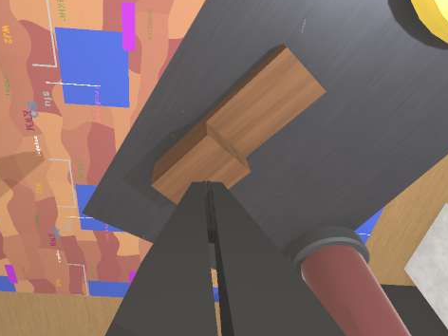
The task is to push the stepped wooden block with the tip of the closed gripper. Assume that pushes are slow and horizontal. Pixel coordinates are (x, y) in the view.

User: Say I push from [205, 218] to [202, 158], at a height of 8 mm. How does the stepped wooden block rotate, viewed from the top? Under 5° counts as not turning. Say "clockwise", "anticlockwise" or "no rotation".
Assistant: clockwise
